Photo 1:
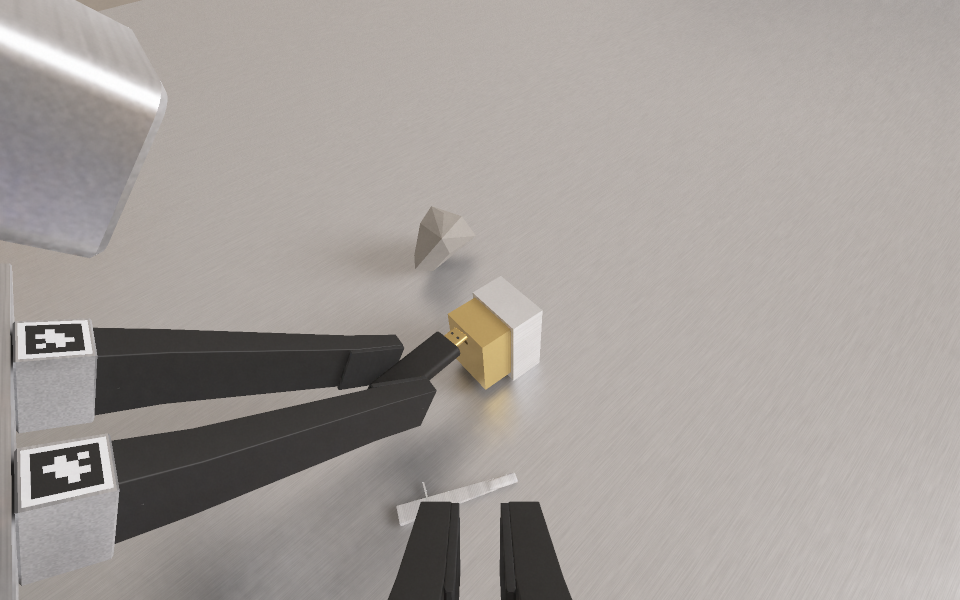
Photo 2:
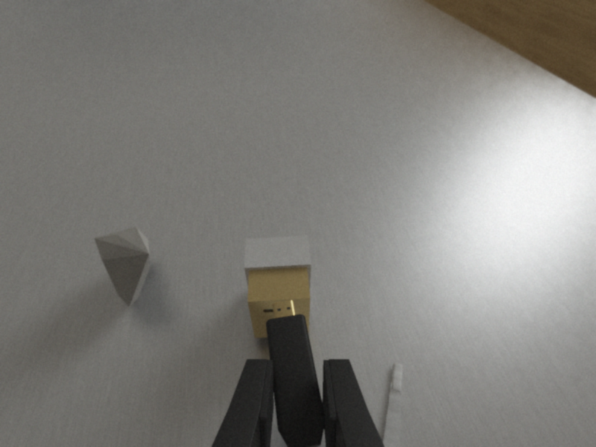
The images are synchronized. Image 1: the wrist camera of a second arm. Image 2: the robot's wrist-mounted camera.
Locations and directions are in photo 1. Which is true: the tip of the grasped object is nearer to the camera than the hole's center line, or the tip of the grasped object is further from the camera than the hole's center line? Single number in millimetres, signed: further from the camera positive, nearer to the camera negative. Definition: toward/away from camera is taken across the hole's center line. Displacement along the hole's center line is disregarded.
-10
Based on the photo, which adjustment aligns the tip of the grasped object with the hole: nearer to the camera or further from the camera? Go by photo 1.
further
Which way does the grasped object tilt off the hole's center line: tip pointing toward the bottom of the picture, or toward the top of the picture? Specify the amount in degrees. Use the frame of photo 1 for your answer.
up, 7°
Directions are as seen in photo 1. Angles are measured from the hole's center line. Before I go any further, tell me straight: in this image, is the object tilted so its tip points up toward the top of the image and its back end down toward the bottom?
Yes
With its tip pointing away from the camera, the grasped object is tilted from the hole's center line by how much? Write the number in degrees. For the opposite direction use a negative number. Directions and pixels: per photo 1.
1
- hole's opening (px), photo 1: (462, 338)
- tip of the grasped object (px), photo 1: (461, 332)
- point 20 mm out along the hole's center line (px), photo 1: (424, 361)
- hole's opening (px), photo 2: (273, 310)
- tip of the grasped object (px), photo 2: (282, 302)
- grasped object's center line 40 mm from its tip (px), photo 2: (300, 416)
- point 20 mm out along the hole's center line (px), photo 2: (274, 357)
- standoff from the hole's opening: 3 mm
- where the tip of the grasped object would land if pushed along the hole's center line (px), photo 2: (282, 297)
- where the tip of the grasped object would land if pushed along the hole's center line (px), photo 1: (466, 329)
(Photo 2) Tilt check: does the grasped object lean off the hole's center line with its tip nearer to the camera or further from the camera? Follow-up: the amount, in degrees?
nearer, 3°
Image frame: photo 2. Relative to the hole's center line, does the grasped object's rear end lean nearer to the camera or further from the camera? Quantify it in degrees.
further, 3°
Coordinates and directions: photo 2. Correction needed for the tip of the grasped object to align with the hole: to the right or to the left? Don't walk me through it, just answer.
left
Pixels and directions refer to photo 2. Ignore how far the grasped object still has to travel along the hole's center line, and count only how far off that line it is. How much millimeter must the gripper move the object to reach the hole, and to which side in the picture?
4 mm to the left
